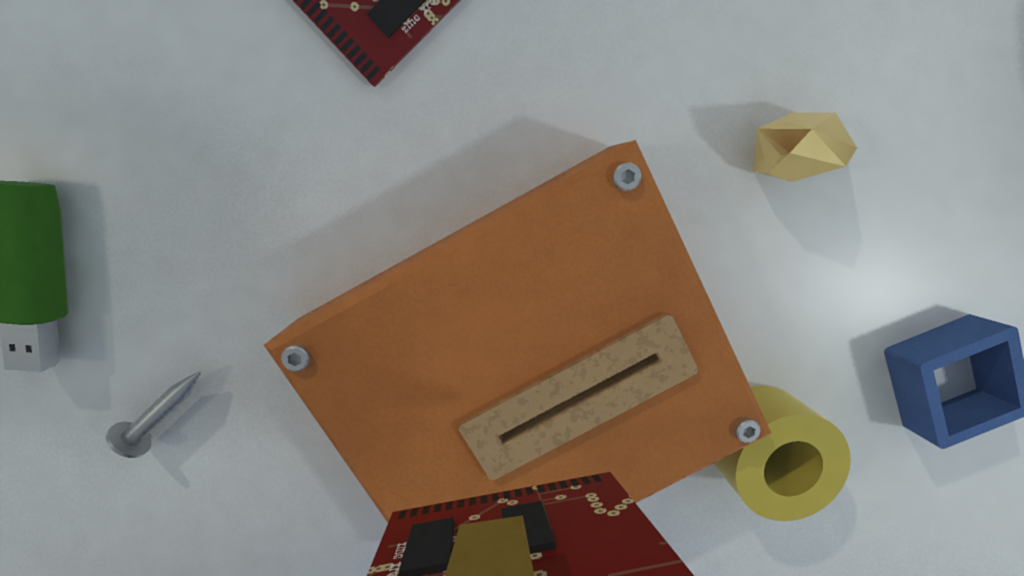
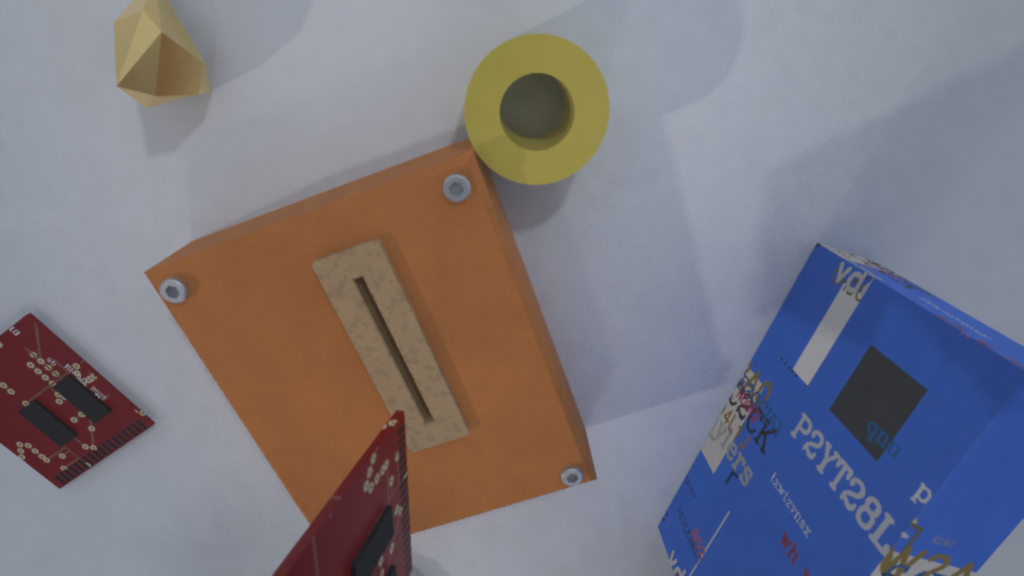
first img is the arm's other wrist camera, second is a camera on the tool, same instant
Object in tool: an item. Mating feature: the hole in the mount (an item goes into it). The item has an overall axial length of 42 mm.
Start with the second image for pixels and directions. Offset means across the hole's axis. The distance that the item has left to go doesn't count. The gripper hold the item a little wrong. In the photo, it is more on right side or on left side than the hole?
Right side
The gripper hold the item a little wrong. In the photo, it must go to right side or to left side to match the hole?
Left side
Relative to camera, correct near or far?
Near
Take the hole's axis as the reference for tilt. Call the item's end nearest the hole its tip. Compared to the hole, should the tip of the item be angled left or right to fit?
Left.
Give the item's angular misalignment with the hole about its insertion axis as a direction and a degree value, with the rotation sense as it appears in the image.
clockwise 21 deg
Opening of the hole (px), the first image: (579, 399)
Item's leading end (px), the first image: (503, 495)
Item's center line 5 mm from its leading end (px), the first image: (505, 506)
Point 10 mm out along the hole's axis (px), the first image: (588, 420)
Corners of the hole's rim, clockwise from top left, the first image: (498, 437), (656, 353), (660, 361), (502, 445)
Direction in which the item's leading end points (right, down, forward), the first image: [-0.08, 0.03, 1.00]
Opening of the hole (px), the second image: (395, 354)
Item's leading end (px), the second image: (405, 493)
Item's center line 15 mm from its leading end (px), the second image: (373, 549)
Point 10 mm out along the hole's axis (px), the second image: (388, 378)
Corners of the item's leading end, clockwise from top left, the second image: (396, 409), (404, 410), (412, 568), (405, 567)
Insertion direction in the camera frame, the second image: [-0.03, -0.39, 0.92]
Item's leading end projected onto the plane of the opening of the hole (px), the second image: (419, 422)
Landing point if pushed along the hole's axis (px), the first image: (499, 431)
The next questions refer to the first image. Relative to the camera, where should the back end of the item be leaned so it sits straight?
Away from the camera
